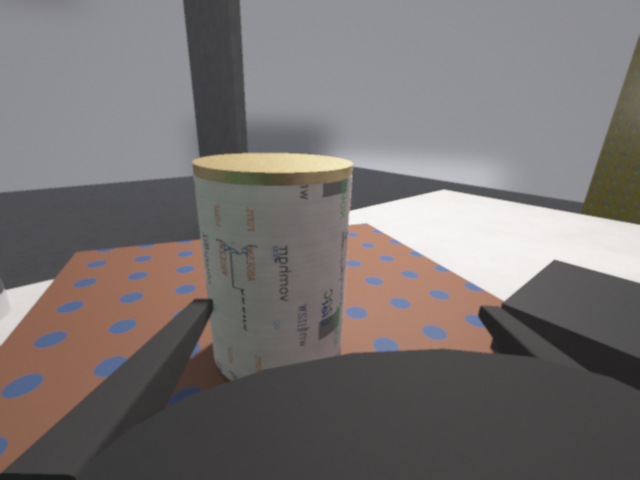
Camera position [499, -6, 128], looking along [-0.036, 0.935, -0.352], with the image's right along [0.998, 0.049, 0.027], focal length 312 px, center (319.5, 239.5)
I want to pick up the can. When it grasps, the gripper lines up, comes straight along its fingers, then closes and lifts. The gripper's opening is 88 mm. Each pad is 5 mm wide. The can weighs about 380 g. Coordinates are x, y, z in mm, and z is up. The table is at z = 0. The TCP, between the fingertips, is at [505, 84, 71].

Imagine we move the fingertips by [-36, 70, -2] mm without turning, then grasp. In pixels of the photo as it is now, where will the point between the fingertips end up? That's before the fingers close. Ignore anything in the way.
[275, 237]

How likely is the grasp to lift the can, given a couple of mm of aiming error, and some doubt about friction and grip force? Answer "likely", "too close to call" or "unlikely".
likely
